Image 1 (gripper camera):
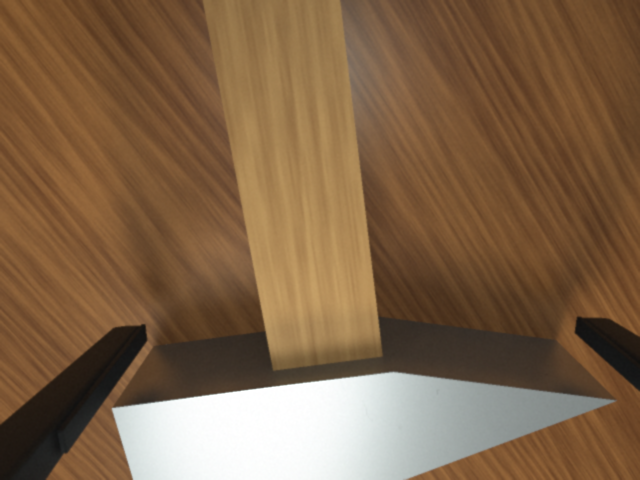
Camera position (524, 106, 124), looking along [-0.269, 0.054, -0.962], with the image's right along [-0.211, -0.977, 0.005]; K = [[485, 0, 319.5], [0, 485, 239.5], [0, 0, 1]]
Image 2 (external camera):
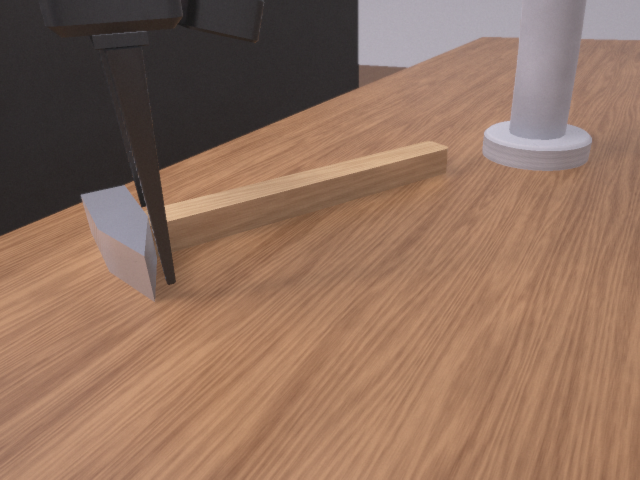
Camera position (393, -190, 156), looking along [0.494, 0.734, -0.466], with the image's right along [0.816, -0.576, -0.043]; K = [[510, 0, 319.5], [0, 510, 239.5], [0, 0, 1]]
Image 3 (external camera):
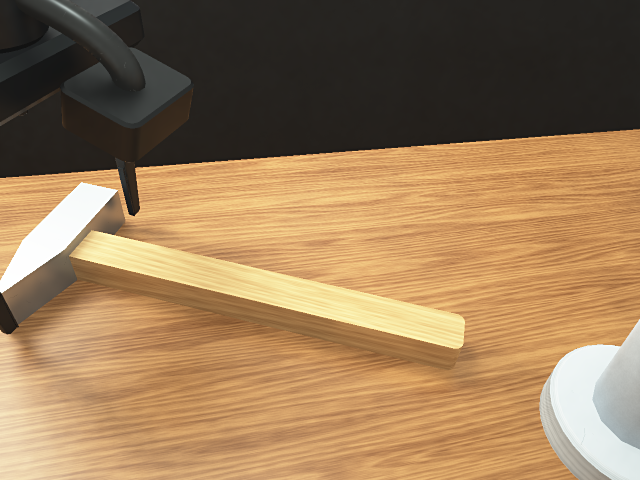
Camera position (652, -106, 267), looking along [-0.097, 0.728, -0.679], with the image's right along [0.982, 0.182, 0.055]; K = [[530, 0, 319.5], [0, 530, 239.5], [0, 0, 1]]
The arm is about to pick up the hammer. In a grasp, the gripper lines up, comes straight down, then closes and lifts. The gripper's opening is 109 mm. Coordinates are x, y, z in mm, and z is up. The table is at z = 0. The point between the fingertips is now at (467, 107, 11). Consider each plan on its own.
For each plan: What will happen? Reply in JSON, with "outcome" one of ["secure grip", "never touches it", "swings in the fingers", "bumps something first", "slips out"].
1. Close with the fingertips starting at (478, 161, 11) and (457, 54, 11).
{"outcome": "secure grip"}
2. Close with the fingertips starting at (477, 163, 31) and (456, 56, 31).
{"outcome": "never touches it"}
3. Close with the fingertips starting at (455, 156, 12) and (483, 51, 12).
{"outcome": "bumps something first"}
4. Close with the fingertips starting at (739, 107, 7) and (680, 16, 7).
{"outcome": "never touches it"}
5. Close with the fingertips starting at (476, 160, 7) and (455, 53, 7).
{"outcome": "secure grip"}
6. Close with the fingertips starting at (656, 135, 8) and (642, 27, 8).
{"outcome": "swings in the fingers"}
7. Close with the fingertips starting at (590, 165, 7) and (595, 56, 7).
{"outcome": "swings in the fingers"}
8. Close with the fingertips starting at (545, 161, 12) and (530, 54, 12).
{"outcome": "swings in the fingers"}
